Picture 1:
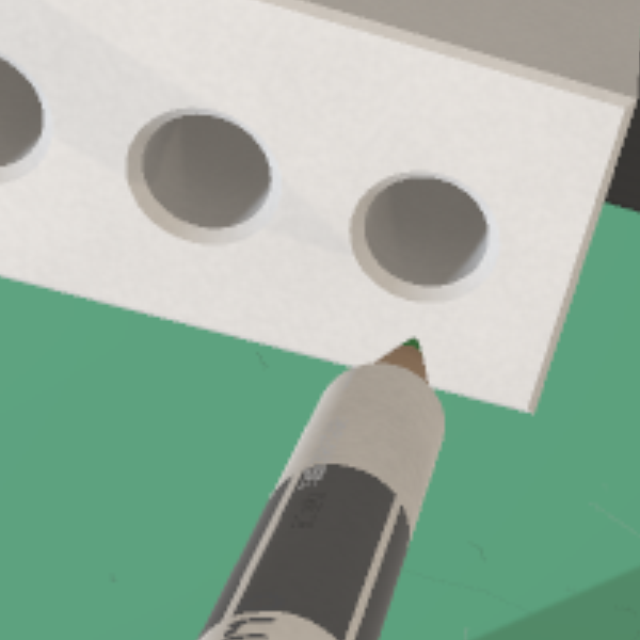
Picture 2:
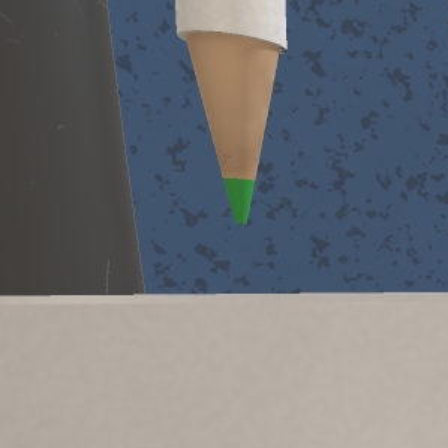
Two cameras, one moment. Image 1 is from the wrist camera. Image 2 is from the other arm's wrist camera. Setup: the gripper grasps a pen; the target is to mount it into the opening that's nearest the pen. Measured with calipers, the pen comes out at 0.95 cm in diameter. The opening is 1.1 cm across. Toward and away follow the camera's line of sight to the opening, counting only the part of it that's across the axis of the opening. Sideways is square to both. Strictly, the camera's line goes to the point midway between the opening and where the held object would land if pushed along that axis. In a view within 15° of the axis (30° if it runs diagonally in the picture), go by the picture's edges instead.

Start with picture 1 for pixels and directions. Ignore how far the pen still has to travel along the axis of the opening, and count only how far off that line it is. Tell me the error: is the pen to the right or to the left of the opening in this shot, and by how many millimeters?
To the right, 1 millimeter

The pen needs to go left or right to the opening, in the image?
Left

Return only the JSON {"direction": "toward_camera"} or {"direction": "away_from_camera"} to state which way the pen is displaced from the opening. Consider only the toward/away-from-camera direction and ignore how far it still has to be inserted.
{"direction": "away_from_camera"}

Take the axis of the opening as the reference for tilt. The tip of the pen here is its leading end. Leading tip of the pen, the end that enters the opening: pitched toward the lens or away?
Away

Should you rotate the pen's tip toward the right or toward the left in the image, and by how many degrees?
Toward the left, 3°
